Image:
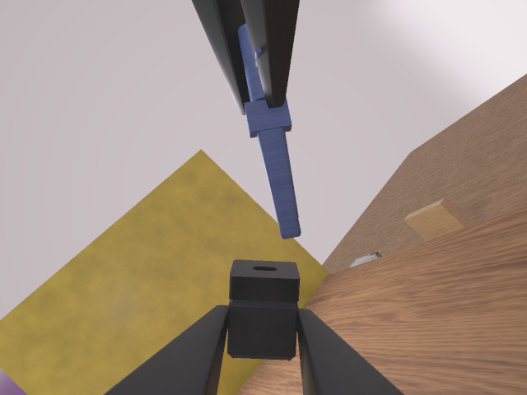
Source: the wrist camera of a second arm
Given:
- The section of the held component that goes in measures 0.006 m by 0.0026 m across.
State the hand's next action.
Swing the held component's tail end 14° right and 19° closer to the camera, pivoting on its tip. Move the held component 7.1 mm left and 2.5 mm closer to the camera. Then slide it straight in.
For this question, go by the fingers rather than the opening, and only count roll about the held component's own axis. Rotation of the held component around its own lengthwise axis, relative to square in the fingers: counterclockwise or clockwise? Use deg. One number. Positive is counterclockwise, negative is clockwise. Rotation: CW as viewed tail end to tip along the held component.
-31
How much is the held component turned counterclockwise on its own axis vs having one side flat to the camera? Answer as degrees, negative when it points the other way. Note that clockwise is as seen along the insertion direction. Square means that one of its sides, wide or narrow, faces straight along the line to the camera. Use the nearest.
5
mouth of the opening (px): (264,268)
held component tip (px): (291,237)
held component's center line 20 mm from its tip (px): (278,171)
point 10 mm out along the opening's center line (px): (266,234)
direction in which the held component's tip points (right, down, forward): [0.18, 0.96, -0.20]
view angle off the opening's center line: 72°
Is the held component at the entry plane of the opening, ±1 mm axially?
no
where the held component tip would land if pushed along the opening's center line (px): (290,267)
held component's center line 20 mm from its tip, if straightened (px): (295,167)
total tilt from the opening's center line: 23°
